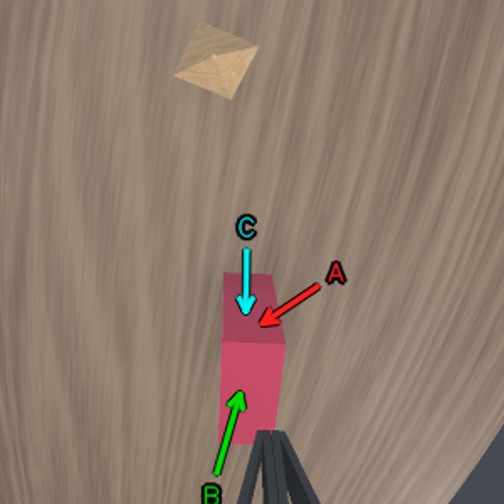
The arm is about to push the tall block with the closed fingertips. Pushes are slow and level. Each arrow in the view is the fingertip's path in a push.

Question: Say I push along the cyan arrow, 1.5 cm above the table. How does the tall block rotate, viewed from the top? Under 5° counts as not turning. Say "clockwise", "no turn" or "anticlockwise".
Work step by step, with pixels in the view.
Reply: The push goes from [246, 250] to [245, 311].
In the view, it goes mostly down.
The center of mass is at [247, 353]. Projected to the push's height, it's at [245, 331].
The push's line passes through the center of mass.
Pushing down, through the center of mass, slides it with almost no turn.
Answer: no turn
